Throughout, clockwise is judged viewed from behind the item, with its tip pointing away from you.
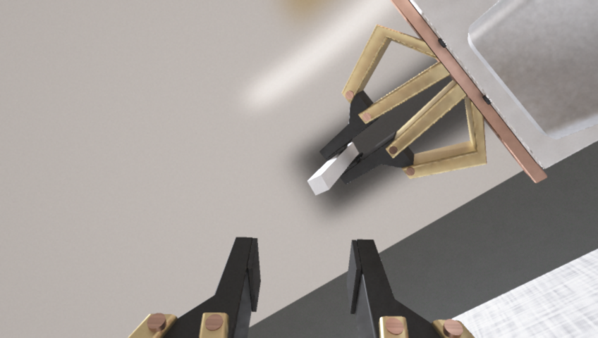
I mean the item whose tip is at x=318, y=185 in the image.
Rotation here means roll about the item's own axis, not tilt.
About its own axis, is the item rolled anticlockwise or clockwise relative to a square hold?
anticlockwise
